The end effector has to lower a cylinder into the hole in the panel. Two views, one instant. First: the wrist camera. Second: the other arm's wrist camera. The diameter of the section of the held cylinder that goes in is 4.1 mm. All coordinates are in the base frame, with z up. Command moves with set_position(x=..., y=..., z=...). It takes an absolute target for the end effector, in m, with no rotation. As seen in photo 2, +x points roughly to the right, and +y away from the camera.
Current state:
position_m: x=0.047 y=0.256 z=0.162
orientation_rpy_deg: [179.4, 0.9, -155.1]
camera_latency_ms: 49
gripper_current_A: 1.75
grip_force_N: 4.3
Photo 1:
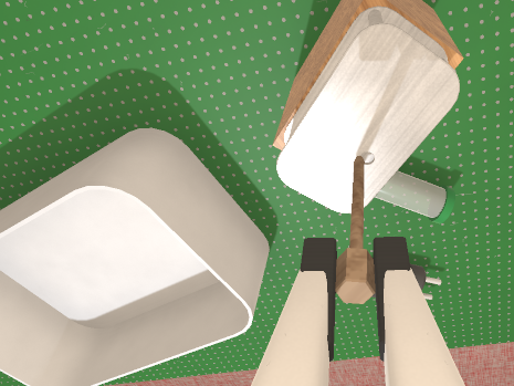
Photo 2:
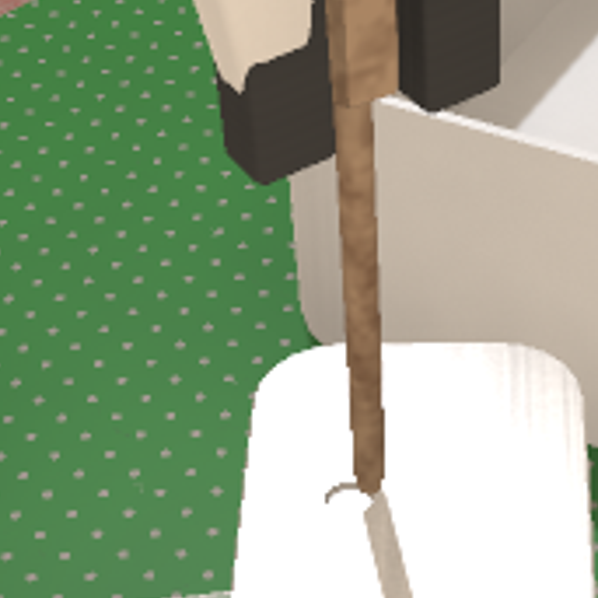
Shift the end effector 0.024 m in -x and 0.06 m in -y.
set_position(x=0.023, y=0.196, z=0.162)
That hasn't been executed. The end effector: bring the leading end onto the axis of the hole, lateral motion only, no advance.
set_position(x=0.044, y=0.255, z=0.162)
